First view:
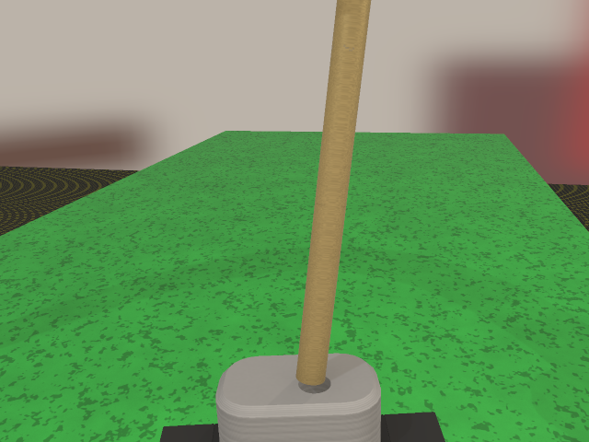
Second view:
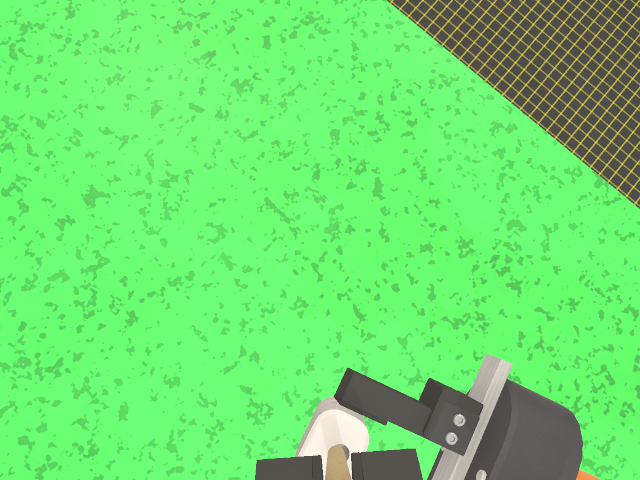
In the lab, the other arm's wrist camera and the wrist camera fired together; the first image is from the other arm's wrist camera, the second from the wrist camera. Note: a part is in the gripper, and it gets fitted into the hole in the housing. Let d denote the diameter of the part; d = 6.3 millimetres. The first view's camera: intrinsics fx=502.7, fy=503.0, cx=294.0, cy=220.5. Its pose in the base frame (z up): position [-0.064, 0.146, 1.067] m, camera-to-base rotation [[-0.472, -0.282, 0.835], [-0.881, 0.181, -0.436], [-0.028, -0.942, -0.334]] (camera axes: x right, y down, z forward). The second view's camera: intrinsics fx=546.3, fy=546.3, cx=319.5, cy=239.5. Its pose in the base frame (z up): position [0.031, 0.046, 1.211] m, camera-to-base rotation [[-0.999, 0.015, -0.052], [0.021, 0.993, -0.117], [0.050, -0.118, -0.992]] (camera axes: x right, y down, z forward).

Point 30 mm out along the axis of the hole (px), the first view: (310, 250)
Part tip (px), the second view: (336, 454)
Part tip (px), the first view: (310, 377)
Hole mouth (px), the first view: (314, 383)
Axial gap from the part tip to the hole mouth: 1 mm
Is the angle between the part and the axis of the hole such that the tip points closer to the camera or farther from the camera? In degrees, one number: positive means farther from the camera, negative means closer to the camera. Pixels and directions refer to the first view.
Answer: -4.4
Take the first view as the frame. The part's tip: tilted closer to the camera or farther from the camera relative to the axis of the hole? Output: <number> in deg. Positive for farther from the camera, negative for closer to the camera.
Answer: -4.4
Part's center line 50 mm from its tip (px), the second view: (337, 468)
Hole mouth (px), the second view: (340, 453)
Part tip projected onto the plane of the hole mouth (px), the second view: (336, 454)
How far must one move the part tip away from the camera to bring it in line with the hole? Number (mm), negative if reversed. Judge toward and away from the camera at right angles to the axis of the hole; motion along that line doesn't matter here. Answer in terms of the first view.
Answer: -1
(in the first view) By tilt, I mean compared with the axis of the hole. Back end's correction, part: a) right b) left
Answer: b
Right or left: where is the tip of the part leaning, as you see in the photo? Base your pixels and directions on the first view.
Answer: left
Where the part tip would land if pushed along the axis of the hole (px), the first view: (310, 380)
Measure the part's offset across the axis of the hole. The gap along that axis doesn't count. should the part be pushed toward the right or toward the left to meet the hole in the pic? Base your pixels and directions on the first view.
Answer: toward the right
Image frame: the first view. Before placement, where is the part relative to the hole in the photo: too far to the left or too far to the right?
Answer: It's too far to the left.
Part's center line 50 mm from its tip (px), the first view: (337, 143)
